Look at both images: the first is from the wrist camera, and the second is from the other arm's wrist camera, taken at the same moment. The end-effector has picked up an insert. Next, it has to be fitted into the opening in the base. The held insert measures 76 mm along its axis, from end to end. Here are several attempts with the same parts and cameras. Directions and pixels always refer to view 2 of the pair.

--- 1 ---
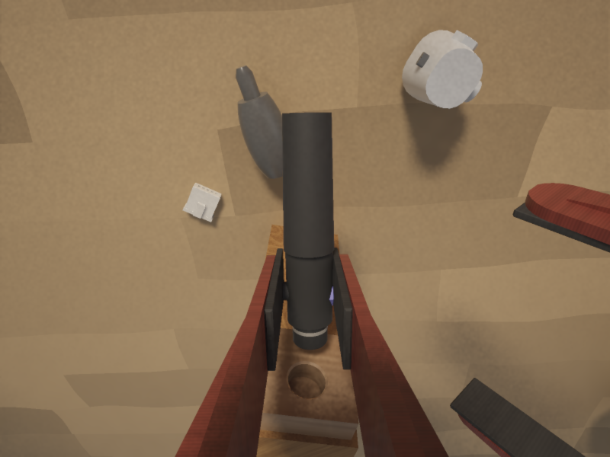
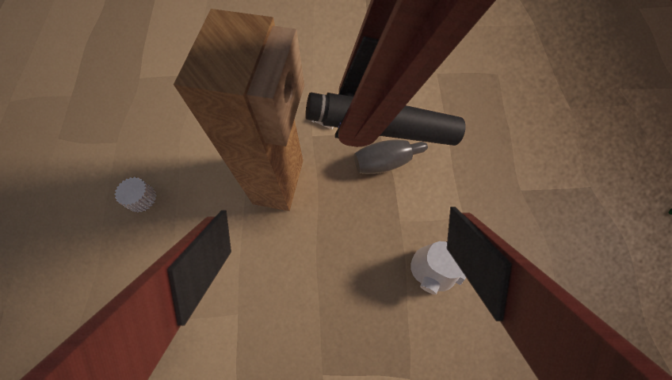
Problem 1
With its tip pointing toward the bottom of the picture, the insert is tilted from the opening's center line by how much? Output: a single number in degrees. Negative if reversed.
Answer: -1.1
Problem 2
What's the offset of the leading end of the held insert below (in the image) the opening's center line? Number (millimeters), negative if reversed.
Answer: 6.3
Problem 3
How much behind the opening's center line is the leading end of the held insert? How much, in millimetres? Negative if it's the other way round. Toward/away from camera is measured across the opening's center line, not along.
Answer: 8.8
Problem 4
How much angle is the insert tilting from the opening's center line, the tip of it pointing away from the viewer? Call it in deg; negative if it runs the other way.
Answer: -19.5
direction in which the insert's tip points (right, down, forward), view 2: [-0.96, -0.11, -0.24]

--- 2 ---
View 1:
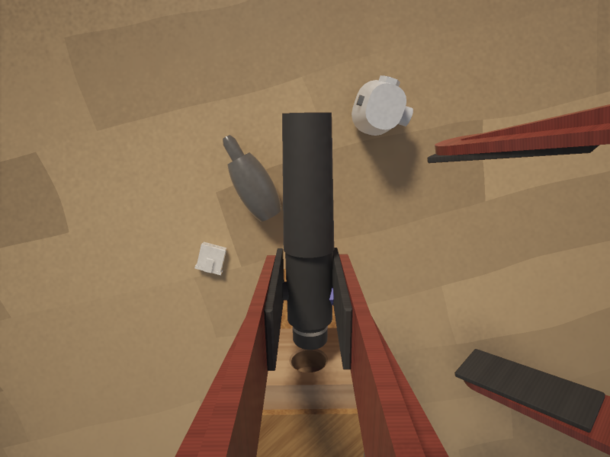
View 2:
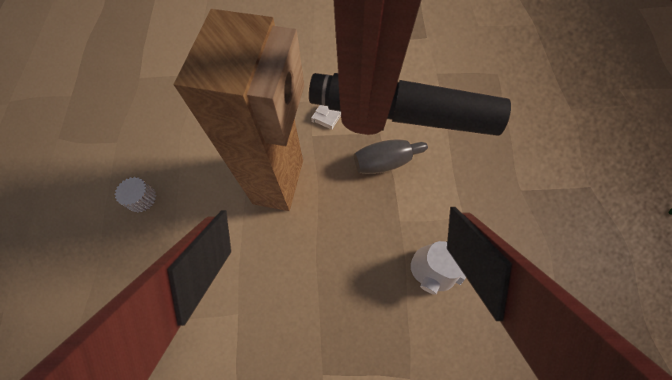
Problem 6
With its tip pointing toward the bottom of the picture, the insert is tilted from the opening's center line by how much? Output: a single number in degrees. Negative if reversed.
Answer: 0.0
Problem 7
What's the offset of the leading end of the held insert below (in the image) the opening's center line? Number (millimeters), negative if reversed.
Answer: -1.2
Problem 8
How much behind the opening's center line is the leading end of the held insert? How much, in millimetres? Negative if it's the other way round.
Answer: -2.5
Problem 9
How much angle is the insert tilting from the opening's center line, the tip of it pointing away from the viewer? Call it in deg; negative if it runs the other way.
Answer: 0.0
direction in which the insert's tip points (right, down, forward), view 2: [-0.98, -0.18, 0.09]

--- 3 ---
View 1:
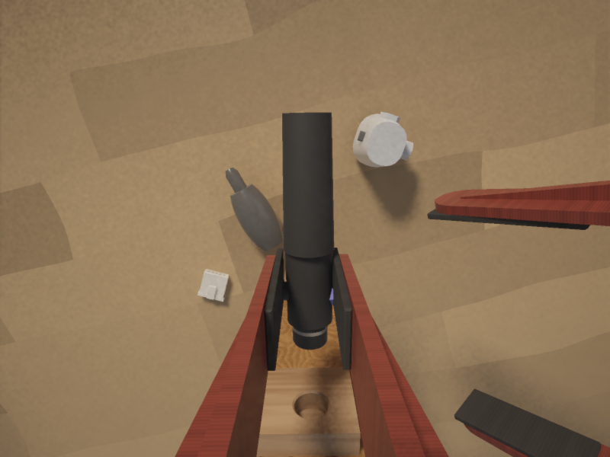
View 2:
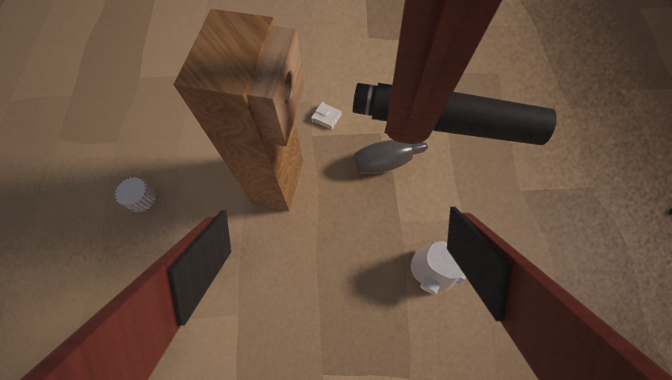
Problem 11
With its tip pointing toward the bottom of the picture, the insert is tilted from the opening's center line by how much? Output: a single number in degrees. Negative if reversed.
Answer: 0.0
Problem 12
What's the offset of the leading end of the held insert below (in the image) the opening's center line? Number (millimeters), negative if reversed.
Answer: 0.0
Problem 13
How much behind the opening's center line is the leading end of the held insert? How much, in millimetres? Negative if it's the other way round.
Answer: 0.0
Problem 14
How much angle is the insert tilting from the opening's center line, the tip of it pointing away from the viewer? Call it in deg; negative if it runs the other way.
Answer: 0.0
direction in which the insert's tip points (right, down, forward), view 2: [-0.98, -0.18, 0.09]

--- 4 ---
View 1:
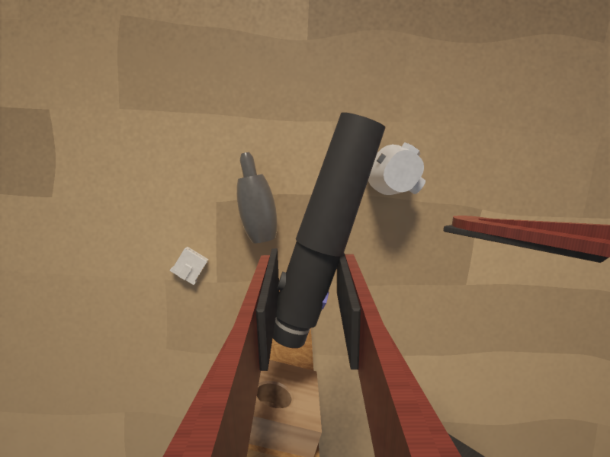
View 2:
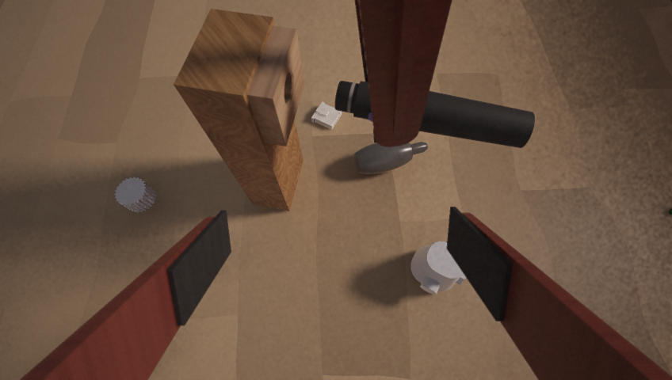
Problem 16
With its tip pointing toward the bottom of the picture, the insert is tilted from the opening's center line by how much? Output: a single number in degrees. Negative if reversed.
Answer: -1.7
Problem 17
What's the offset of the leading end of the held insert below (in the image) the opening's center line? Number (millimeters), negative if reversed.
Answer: 0.0
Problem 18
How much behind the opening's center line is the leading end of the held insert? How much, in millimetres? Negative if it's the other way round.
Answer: 1.6
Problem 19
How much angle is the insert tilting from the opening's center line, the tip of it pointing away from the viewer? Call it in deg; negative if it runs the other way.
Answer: 1.6
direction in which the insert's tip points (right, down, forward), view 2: [-0.97, -0.21, 0.11]

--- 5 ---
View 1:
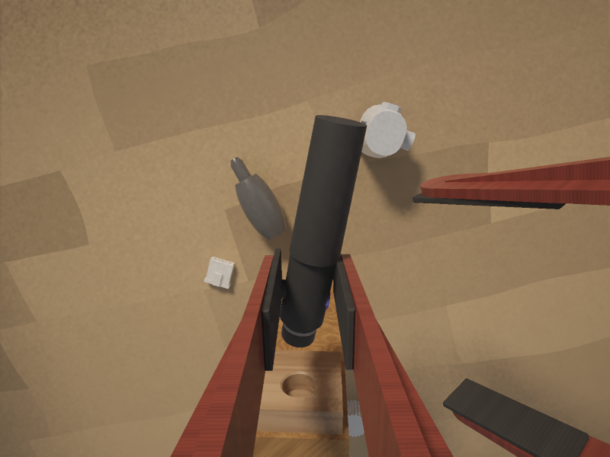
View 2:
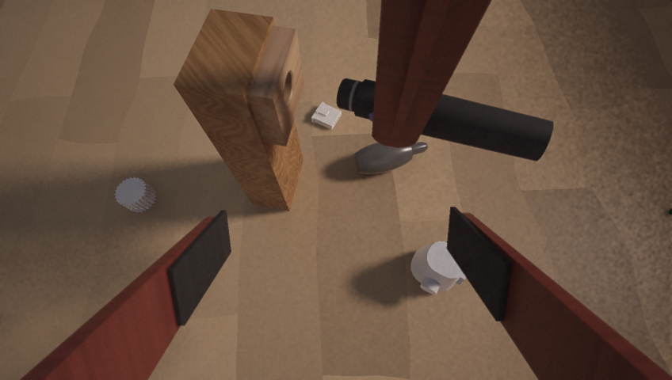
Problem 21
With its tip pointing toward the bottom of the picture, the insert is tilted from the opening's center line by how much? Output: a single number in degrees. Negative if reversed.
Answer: -4.4
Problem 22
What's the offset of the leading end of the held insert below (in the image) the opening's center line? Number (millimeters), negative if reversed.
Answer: -1.0
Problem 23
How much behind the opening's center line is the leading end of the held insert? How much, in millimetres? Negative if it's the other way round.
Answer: -1.8
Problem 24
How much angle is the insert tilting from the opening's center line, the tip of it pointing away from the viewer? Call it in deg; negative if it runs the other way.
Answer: 11.9
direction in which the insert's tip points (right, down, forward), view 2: [-0.92, -0.30, 0.26]
